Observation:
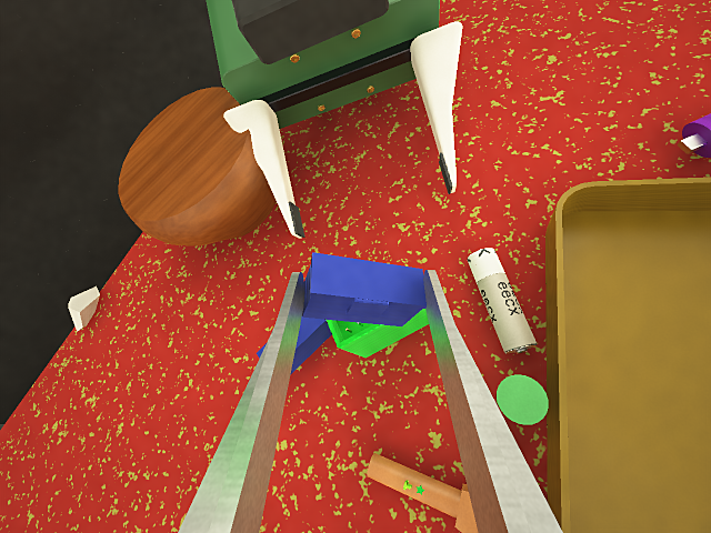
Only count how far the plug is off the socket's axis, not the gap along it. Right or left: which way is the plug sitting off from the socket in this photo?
left
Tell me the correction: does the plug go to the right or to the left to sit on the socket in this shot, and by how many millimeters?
To the right, 1.3 millimeters
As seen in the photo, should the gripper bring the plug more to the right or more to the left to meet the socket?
It should bring it more to the right.
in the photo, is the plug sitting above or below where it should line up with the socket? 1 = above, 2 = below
2
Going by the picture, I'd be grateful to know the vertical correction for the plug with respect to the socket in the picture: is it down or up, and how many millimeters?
Up, 4.5 mm
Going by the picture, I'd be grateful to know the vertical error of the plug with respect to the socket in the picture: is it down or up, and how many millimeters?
Down, 4.5 mm
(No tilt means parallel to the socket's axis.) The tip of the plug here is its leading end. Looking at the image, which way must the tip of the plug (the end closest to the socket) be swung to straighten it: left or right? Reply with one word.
right
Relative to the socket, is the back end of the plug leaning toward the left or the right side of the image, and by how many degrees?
Toward the right side, 36.3 degrees
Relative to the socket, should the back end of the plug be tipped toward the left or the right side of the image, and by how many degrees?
Toward the left side, 36.3 degrees
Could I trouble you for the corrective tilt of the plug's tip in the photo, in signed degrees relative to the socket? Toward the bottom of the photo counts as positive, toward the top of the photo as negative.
-9.6°
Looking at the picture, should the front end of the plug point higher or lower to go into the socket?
higher
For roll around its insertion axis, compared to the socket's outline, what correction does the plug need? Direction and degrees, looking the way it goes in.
Counterclockwise 22.9°
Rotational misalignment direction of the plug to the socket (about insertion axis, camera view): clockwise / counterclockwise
clockwise
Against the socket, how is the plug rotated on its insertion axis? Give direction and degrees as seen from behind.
Clockwise 22.9°
